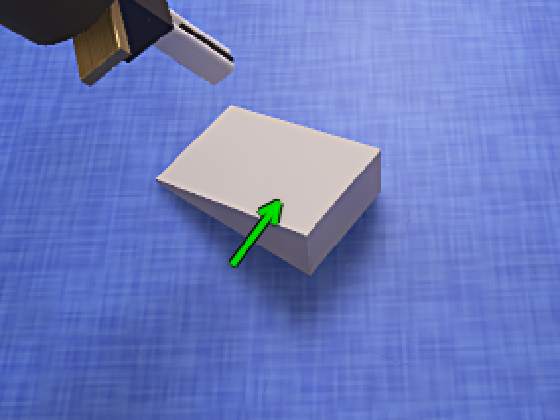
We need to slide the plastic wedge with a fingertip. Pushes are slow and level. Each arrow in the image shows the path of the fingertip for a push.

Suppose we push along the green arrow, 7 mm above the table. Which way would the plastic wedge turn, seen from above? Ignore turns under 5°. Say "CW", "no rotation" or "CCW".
no rotation
